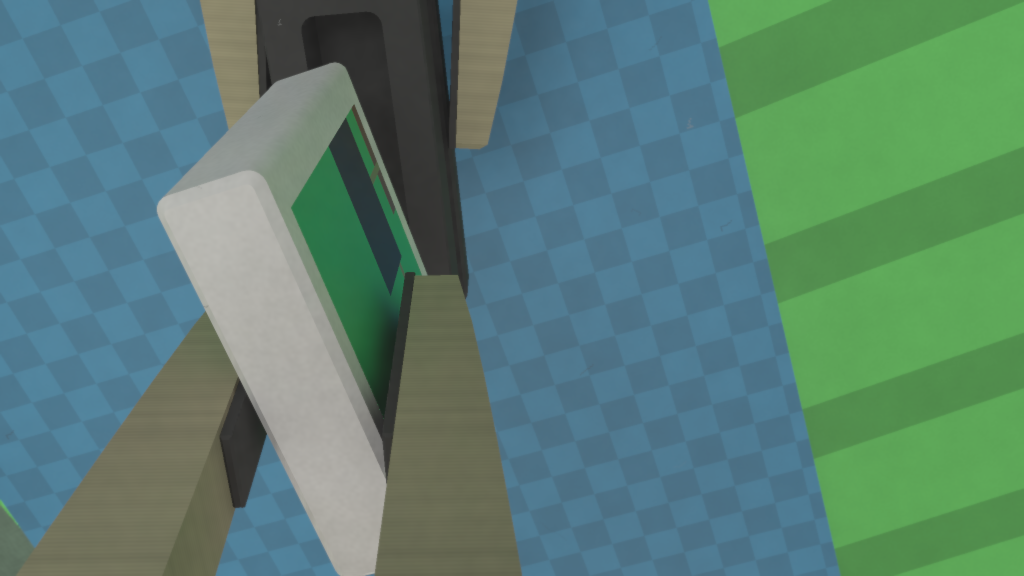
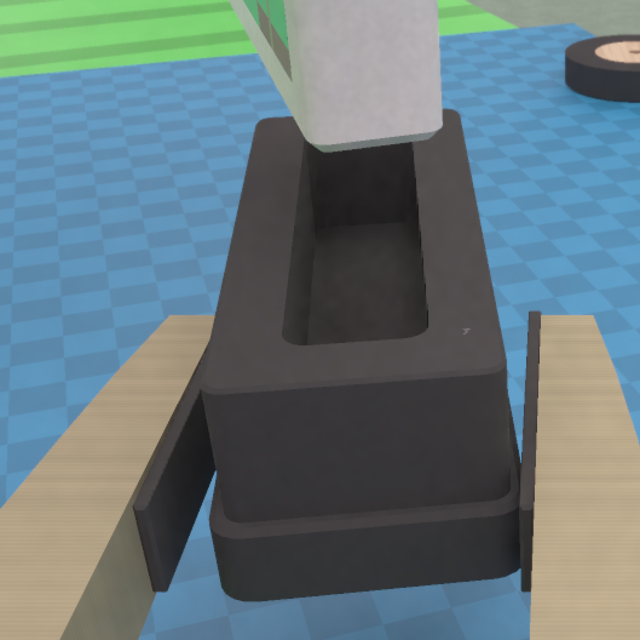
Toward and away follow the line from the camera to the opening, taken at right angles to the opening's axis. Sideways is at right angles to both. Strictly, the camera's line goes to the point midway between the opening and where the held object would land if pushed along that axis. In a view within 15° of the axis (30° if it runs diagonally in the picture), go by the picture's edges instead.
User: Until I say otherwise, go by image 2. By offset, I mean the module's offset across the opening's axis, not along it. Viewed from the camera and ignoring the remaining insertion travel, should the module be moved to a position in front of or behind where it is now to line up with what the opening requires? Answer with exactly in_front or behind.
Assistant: in_front

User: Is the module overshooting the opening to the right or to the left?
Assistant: left

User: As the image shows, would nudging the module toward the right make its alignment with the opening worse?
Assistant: No

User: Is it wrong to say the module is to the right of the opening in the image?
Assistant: Yes
